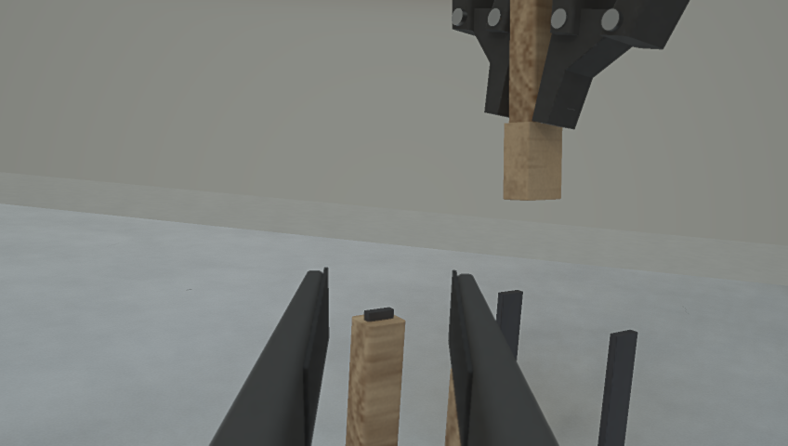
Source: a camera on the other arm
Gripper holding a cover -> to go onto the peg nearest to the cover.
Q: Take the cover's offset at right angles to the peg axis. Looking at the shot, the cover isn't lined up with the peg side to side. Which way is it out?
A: Right
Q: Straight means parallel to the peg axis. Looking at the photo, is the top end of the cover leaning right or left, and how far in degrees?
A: Left, 4.3°
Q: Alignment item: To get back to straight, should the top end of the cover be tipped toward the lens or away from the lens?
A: The top end should be tipped 4.6° toward the lens.
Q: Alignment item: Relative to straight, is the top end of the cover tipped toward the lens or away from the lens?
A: The top end is tipped 4.6° away from the lens.
